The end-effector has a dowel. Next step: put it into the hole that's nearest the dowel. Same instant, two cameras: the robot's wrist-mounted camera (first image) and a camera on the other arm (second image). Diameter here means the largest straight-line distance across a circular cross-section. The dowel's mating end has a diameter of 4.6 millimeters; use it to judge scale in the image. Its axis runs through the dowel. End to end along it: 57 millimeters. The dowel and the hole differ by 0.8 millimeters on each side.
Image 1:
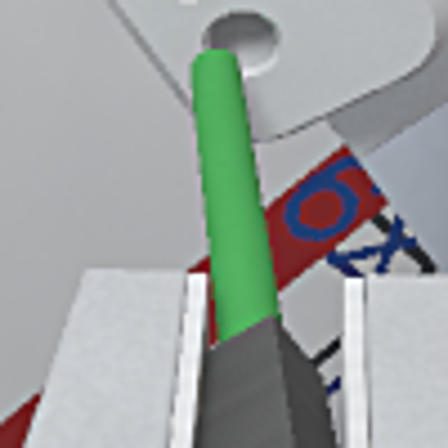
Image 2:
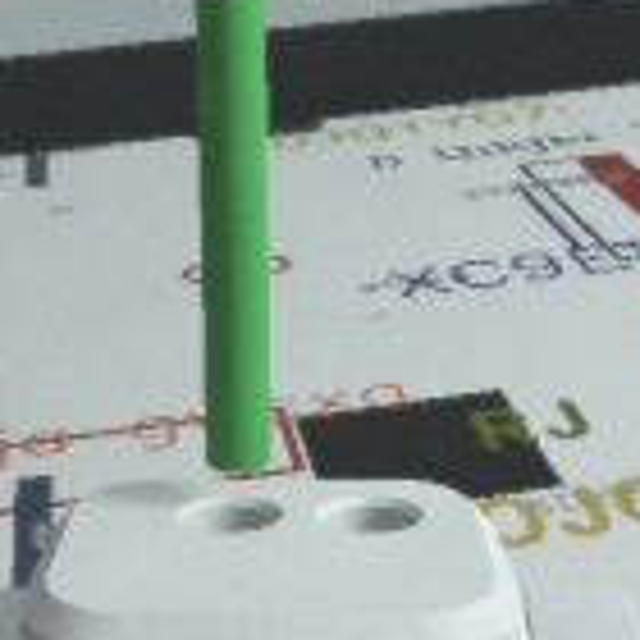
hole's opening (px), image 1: (242, 44)
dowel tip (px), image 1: (215, 70)
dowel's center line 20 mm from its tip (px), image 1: (234, 211)
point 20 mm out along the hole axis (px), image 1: (238, 189)
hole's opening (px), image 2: (229, 513)
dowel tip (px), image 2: (238, 459)
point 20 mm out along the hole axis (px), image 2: (228, 221)
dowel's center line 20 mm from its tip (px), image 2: (233, 179)
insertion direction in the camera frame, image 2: [0.00, 1.00, 0.07]
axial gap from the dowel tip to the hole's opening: 3 mm
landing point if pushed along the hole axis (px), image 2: (238, 501)
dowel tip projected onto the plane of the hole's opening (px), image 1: (216, 50)
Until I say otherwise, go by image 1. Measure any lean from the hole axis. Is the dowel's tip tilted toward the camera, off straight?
No.
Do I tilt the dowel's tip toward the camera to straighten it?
Yes.
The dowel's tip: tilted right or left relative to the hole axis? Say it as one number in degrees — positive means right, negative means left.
-6.1
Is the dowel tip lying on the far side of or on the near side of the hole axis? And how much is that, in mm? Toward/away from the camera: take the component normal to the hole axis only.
1 mm to the far side
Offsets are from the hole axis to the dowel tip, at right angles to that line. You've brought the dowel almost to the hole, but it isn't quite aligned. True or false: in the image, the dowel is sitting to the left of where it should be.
True
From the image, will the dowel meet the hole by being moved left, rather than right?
No
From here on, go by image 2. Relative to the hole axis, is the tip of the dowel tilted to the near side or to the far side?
far side
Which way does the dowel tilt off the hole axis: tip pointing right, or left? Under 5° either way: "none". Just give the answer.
none
